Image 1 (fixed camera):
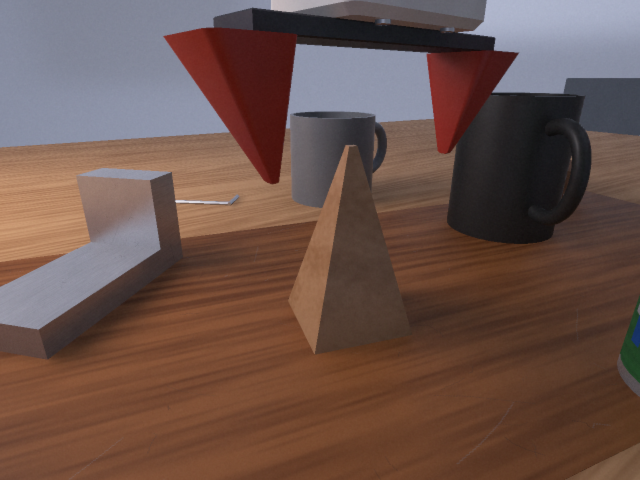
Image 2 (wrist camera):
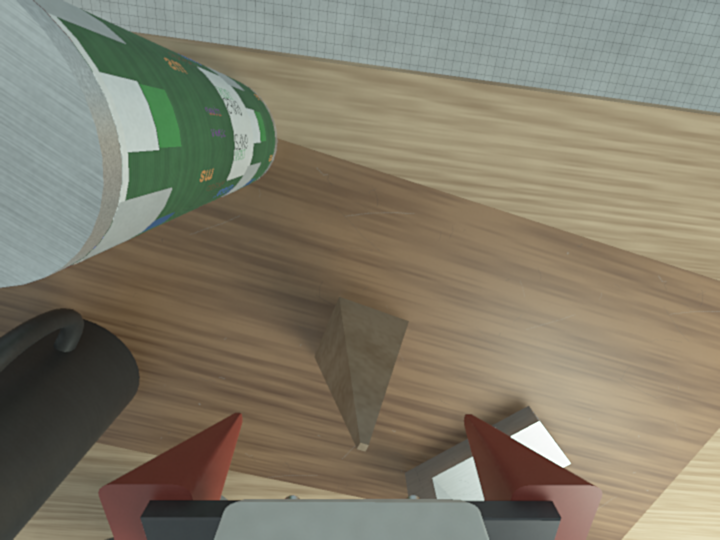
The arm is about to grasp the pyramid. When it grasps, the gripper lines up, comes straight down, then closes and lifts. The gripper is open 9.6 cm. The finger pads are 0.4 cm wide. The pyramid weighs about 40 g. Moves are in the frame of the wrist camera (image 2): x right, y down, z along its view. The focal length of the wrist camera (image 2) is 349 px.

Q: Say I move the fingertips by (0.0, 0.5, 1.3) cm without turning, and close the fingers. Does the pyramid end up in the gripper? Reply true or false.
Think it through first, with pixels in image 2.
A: Open fingertips: (250, 416) and (455, 417)
Their height above the table: 6.6 cm
Way in: clear.
The fingers overlap it by 1.7 cm from their tips.
Width at the pads: 1.4 cm
Once gripped, the pads press on it about 15° from head-on.
Weight: about 40 g
Center of mass: (361, 360), 0.1 cm horizontally from the middle of where it's gripped
The pads can hold that.
Answer: true
